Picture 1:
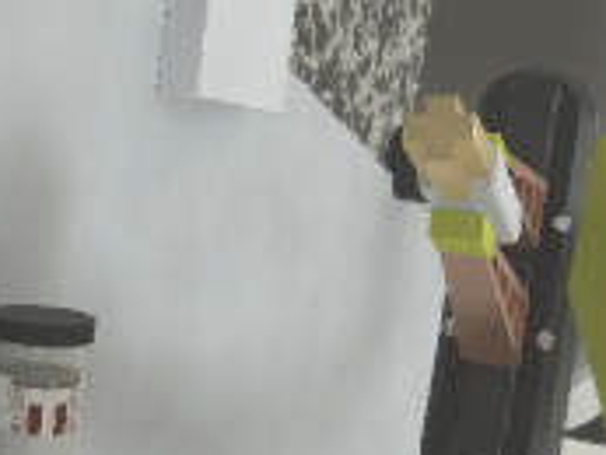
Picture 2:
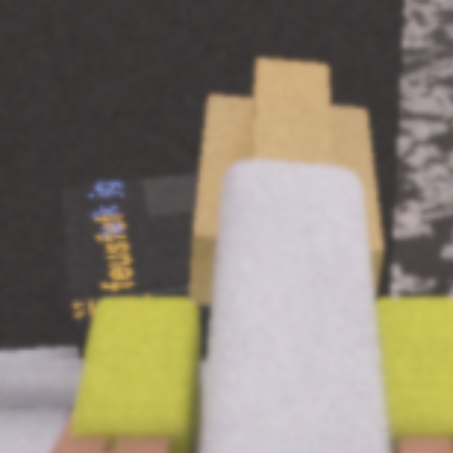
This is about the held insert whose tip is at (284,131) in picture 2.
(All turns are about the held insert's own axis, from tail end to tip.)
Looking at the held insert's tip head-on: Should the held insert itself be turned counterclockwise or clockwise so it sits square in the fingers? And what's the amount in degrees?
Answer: clockwise, 6°
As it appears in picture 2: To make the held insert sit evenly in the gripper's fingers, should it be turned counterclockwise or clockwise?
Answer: counterclockwise
